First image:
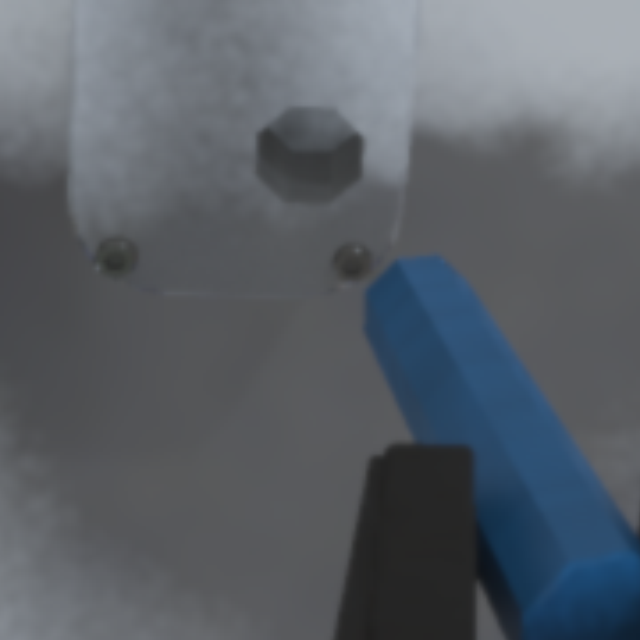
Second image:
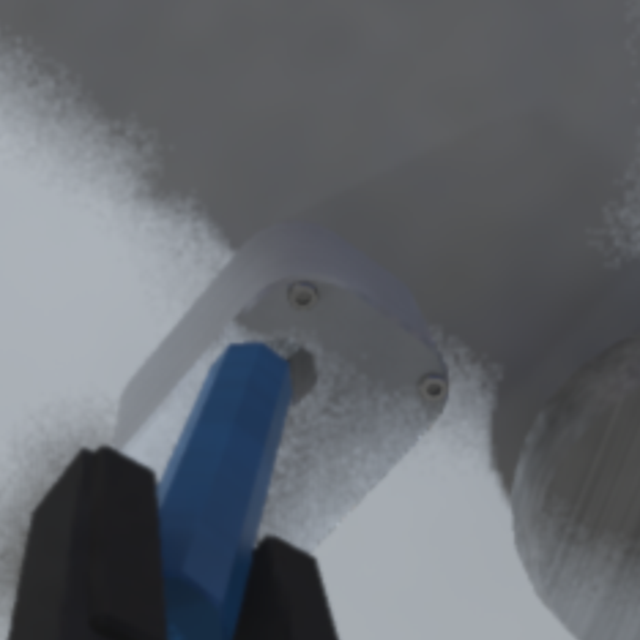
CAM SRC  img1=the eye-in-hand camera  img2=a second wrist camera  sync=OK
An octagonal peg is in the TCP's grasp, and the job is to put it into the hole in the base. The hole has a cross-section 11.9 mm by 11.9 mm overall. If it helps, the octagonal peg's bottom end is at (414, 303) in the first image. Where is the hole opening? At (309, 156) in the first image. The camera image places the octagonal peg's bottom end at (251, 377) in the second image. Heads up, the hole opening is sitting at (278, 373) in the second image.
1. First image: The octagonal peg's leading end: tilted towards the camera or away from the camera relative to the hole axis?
away
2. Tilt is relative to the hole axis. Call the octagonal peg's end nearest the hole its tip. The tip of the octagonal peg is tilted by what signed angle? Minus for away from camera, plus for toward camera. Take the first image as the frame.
-4°
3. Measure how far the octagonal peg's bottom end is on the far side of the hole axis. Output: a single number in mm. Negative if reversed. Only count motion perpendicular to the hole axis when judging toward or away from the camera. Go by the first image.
6.9
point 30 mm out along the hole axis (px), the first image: (297, 299)
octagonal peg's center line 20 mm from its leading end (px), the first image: (475, 412)
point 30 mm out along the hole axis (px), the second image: (298, 501)
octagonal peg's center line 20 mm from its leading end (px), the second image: (223, 460)
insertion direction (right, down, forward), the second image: [0.01, -0.28, 0.96]
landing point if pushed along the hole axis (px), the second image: (244, 306)
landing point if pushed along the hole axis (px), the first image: (406, 207)
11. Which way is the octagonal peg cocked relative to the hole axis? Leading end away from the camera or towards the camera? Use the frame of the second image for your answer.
away
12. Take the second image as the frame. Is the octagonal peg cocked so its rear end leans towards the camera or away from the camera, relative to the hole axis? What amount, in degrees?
6 degrees towards
